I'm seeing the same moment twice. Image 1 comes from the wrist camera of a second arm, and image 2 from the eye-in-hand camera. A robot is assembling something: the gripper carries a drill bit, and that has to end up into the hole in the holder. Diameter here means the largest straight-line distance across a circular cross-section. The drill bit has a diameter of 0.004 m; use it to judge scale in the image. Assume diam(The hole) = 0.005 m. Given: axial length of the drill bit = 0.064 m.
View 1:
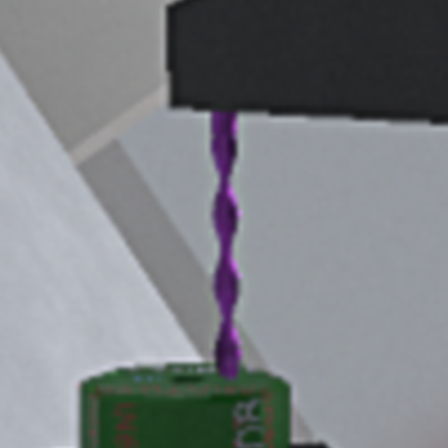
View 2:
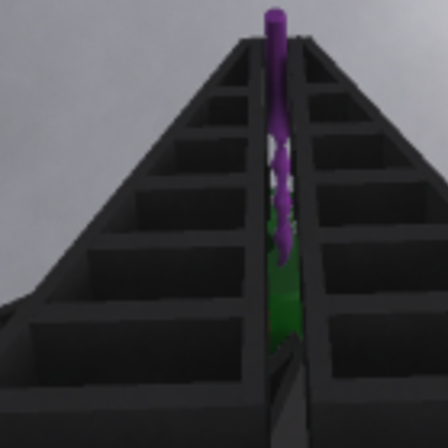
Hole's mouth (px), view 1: (187, 379)
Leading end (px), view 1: (227, 376)
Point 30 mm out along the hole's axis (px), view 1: (184, 171)
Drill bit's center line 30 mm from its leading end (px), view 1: (224, 169)
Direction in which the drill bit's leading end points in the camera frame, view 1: [0.01, 1.00, -0.04]
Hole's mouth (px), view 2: (263, 242)
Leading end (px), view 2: (283, 258)
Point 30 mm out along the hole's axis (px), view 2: (258, 136)
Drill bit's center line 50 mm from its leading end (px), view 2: (277, 72)
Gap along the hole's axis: 0.2 mm
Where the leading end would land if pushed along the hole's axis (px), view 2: (283, 259)
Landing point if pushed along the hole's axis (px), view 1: (227, 377)

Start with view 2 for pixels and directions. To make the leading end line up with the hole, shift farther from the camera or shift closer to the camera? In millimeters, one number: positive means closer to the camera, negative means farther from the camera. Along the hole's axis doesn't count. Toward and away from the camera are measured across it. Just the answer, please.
-4.3

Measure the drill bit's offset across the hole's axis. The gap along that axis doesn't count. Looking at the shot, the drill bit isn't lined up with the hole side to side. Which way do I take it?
Left

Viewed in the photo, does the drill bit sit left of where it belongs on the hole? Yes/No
No
